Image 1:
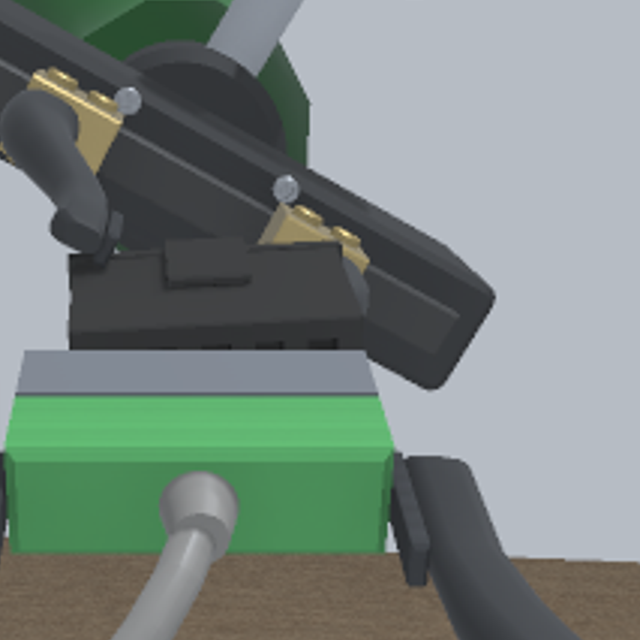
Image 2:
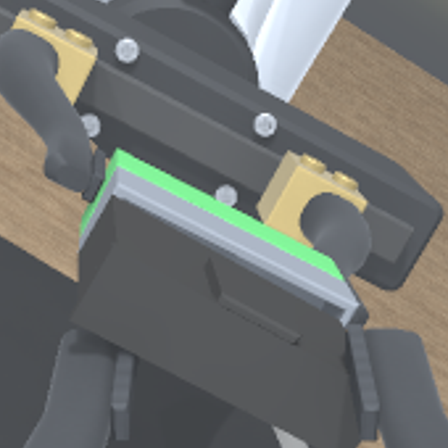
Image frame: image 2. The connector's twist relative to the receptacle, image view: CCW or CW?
CW

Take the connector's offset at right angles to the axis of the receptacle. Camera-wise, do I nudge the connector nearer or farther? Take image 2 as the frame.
farther

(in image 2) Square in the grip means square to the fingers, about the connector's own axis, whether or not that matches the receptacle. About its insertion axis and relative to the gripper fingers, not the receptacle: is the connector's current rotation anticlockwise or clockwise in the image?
clockwise

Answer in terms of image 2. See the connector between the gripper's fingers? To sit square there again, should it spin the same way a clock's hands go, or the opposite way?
It should spin the opposite way to a clock's hands, by 31°.

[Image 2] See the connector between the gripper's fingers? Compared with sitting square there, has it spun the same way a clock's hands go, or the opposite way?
It has spun the same way as a clock's hands, by 31°.

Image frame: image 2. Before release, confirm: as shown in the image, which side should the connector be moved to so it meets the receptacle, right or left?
Right

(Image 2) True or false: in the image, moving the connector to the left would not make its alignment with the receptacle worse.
False

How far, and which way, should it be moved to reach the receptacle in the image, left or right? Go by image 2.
1.2 mm right
